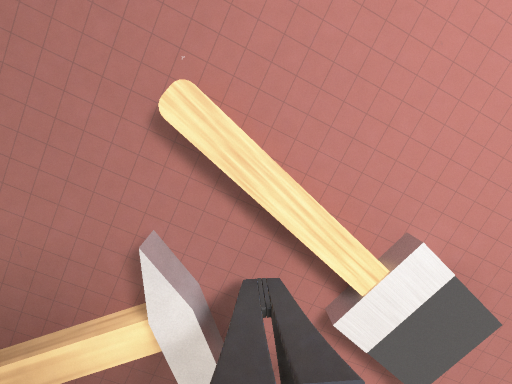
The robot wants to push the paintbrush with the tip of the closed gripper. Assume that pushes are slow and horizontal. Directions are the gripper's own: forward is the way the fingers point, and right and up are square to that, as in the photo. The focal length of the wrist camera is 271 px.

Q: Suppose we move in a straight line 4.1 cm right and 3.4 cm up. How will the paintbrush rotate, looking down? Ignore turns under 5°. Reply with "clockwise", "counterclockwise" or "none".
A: clockwise

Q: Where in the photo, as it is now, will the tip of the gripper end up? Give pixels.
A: (347, 213)

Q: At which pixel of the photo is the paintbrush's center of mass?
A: (367, 274)

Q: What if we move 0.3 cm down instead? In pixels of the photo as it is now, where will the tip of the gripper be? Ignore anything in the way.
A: (261, 287)
